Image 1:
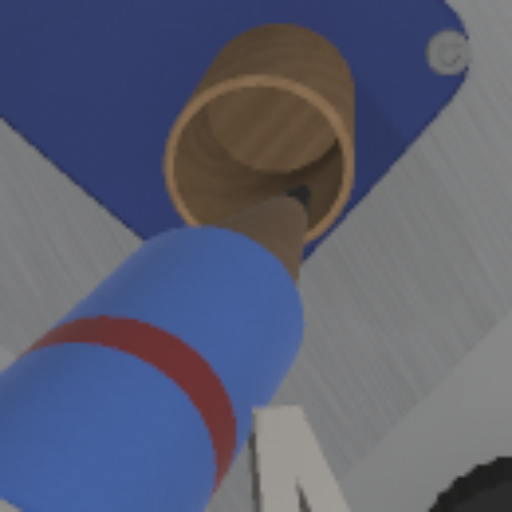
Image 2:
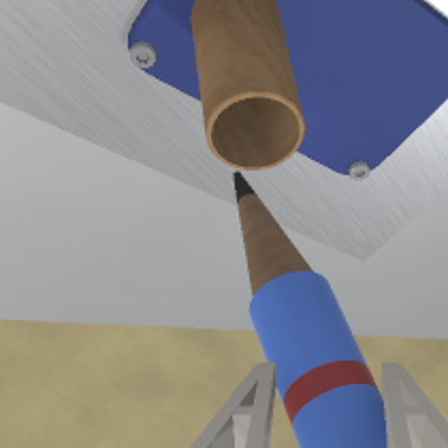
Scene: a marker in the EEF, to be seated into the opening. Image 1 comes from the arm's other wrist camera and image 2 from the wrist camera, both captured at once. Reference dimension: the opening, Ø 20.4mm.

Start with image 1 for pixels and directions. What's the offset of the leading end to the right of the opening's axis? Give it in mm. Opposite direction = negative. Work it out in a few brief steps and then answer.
Leading end at (303, 192), opening at (258, 167)
Gap along the axis ≈ 11.9 mm
Pushed straight in, it lands at (307, 166)
Its miss has a component of 48.5 px right
Scale that way ≈ 8.42 px/mm
Offset = 48.5 / 8.42 = 5.8 mm
Answer: 5.8
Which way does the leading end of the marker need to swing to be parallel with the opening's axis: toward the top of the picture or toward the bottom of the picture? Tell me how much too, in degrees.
2° down
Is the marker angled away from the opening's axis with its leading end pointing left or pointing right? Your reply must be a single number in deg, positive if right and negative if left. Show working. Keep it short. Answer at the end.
Leading end at (303, 192)
50 mm back along its center line: (163, 369)
If it were straight, that would be at (276, 360)
The difference has a component of 113.7 px left
At about 13.21 px/mm, that's 113.7 / 13.21 = 8.6 mm
Its rear end leans asin(8.6 / 50) = 10° that way, so its leading end points right
Answer: 10
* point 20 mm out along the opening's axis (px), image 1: (245, 213)
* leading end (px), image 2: (236, 174)
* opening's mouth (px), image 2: (256, 134)
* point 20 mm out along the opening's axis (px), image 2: (267, 196)
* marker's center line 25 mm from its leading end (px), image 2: (270, 253)
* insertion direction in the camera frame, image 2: [-0.17, -0.83, 0.53]
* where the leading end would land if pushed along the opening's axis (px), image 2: (231, 137)
